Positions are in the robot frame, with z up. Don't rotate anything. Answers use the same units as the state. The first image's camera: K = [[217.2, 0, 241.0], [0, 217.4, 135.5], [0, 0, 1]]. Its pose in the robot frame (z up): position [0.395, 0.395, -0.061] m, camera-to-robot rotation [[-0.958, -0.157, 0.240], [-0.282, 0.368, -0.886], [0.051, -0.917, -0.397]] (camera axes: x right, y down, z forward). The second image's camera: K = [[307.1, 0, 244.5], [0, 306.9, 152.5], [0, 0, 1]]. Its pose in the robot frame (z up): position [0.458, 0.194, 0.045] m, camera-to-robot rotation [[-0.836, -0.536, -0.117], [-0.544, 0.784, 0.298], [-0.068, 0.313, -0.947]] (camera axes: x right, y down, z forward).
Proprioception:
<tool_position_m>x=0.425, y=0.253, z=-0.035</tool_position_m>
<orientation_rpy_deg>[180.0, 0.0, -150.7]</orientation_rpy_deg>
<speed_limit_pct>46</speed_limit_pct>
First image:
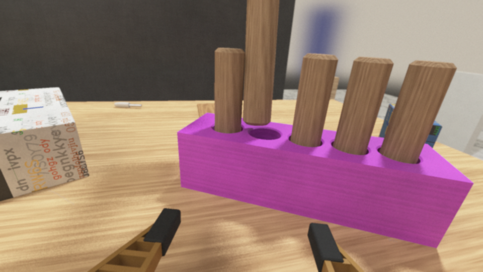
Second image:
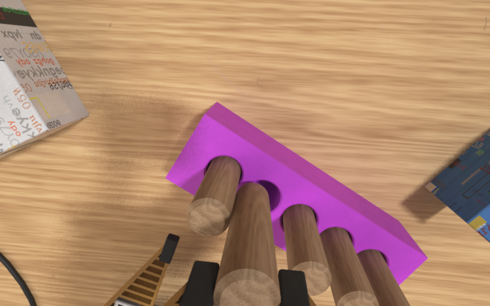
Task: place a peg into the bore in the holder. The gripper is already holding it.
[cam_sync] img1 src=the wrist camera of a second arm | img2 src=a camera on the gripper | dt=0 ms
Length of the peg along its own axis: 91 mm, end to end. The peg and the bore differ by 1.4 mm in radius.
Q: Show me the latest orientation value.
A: [180.0, 0.0, -150.7]

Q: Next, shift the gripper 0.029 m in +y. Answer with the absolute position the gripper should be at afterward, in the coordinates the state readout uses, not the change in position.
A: x=0.425, y=0.282, z=-0.035
